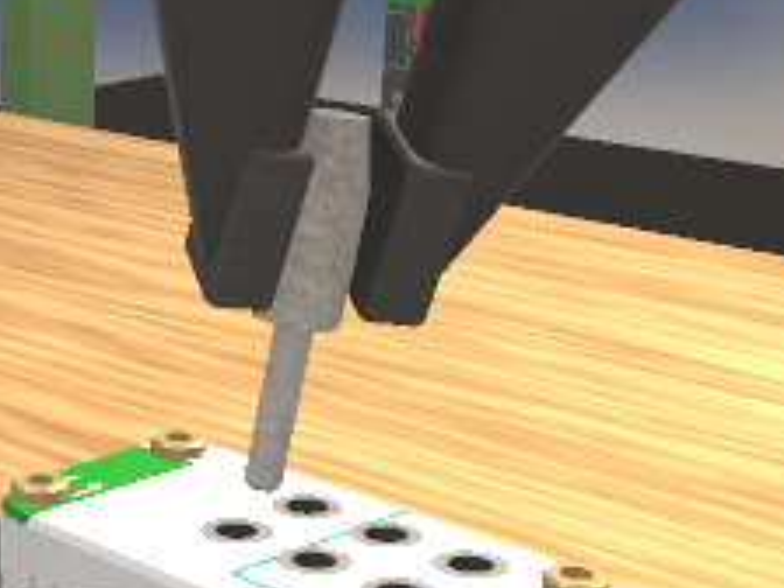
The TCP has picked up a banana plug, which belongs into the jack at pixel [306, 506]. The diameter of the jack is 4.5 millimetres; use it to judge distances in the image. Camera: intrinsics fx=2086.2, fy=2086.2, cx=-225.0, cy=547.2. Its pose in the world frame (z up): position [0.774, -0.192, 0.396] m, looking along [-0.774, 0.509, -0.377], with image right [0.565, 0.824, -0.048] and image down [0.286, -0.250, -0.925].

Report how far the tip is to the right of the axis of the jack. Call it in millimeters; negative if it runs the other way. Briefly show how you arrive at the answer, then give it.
Tip at [261, 488], jack at [306, 506]
Gap along the axis ≈ 3.6 mm
Pushed straight in, it lands at [259, 520]
Its miss has a component of 46.1 px left
Scale that way ≈ 9.81 px/mm
Offset = 46.1 / 9.81 = 4.7 mm
Final answer: -4.7
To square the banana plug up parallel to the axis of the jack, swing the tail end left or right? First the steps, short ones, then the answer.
Tip at [261, 488]
30 mm back along its center line: [320, 201]
If it were straight, that would be at [273, 202]
The difference has a component of 47.0 px right
At about 10.47 px/mm, that's 47.0 / 10.47 = 4.5 mm
Its tail end leans asin(4.5 / 30) = 9° that way, so its tip points left
Final answer: left
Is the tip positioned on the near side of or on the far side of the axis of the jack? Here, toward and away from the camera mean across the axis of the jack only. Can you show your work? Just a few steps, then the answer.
Tip at [261, 488], jack at [306, 506]
Gap along the axis ≈ 3.6 mm
Pushed straight in, it lands at [259, 520]
Its miss has a component of 16.0 px to the near side
Scale that way ≈ 3.46 px/mm
Offset = 16.0 / 3.46 = 4.6 mm
Final answer: near side
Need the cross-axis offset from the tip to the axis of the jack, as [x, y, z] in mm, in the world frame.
[0.4, 6.6, 0.0]
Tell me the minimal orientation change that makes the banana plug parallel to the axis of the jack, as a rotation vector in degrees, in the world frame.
[8, -4, 0]
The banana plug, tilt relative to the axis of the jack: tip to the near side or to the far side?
near side
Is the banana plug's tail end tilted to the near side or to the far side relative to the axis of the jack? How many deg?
4 degrees to the far side
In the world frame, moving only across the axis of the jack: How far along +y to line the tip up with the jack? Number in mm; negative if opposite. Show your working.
Move right ≈ 4.7 mm, along [0.74, 0.67, 0.00]
Move to the far side ≈ 4.6 mm, along [-0.67, 0.74, 0.00]
y: 4.7 × 0.67 + 4.6 × 0.74 = 6.6 mm
Final answer: +6.6
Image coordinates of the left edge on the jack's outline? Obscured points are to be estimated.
[285, 505]
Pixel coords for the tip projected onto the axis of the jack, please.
[308, 474]
